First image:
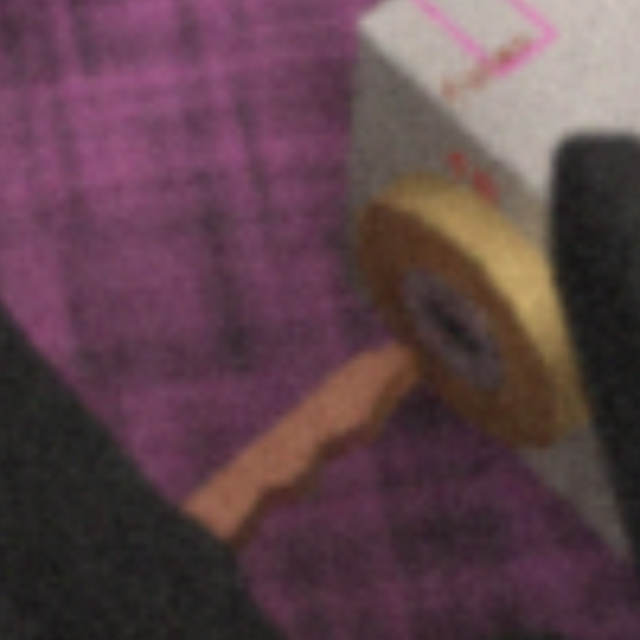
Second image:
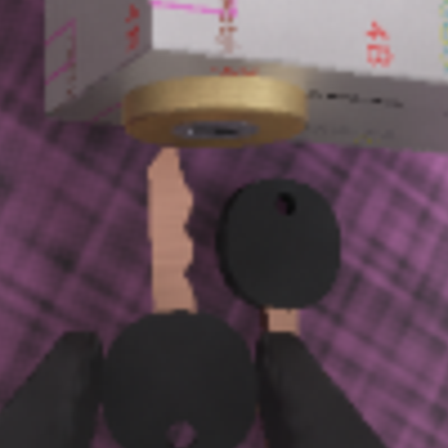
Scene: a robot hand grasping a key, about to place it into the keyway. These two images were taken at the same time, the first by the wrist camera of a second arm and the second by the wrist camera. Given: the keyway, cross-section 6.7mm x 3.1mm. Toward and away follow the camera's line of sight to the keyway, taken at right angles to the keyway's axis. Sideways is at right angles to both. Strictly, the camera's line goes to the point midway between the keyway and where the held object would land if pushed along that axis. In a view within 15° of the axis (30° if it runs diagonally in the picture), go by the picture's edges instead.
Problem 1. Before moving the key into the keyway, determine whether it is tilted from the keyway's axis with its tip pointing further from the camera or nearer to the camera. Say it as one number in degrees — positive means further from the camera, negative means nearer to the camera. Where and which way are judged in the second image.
-4
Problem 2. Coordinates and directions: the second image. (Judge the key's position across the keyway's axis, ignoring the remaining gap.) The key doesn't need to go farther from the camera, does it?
No, it doesn't.
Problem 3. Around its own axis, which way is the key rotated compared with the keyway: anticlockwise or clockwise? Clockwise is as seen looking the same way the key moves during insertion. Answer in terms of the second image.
anticlockwise
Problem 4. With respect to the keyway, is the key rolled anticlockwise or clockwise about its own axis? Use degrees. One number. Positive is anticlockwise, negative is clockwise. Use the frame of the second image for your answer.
25
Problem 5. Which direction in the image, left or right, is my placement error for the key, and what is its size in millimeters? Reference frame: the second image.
Left, 7 mm
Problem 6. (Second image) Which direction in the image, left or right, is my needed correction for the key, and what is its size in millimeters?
Right, 7 mm
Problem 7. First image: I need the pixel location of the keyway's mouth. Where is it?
(453, 329)
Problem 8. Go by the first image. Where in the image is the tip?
(409, 360)
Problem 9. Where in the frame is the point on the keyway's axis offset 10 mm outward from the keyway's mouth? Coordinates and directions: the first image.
(363, 398)
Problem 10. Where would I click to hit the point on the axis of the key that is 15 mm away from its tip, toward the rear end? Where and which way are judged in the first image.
(281, 471)
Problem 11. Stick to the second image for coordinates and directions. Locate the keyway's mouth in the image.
(215, 130)
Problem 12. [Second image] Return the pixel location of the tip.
(169, 149)
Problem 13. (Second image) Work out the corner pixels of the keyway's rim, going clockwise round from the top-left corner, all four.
(189, 130), (198, 125), (241, 129), (231, 134)
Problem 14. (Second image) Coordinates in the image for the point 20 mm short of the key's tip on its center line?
(175, 287)
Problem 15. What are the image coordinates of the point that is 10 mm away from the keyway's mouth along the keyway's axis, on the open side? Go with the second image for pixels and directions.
(216, 201)
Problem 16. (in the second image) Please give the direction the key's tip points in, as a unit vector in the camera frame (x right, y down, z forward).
[-0.04, -1.00, 0.08]
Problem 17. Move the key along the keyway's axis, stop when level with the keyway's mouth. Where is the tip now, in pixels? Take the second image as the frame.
(169, 140)
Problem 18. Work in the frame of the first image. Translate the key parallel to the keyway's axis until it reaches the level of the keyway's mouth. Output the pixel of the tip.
(420, 351)
